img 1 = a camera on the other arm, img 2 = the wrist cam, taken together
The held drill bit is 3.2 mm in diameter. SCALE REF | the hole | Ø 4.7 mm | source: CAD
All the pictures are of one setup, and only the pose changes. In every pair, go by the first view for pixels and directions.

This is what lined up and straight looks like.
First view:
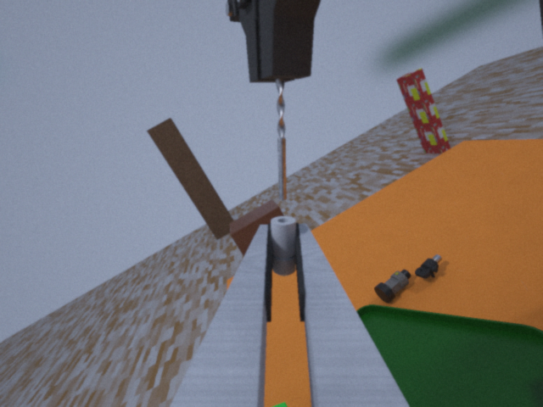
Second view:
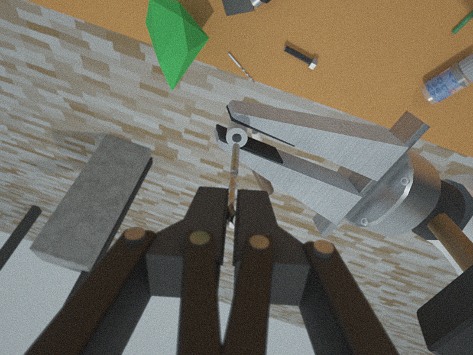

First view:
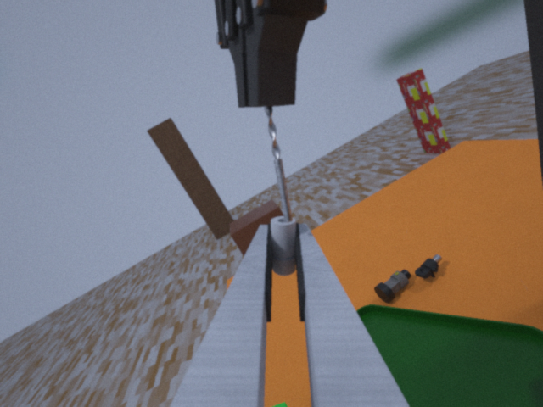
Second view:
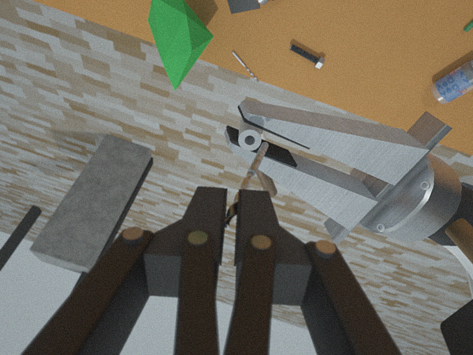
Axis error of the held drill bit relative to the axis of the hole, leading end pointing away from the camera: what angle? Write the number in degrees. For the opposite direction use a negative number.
-12
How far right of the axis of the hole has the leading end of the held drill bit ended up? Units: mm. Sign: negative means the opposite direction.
2.3

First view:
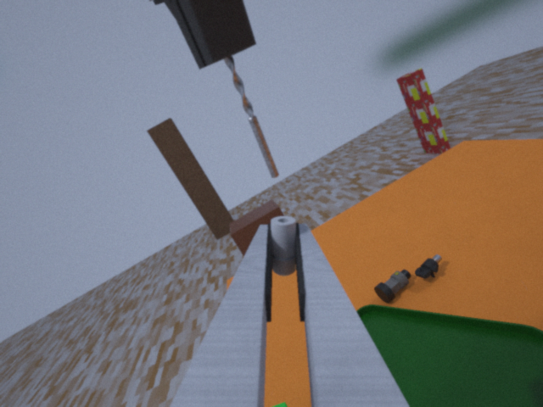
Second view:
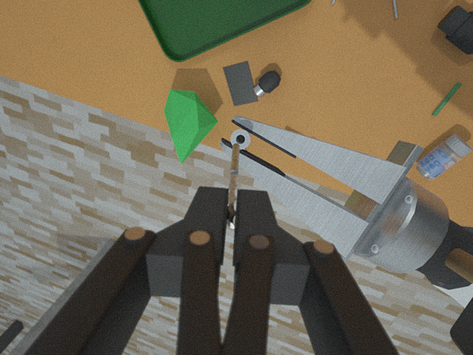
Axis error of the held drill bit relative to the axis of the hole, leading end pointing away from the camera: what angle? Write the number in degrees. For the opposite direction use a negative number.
12
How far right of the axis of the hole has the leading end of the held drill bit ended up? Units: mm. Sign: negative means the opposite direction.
-2.7
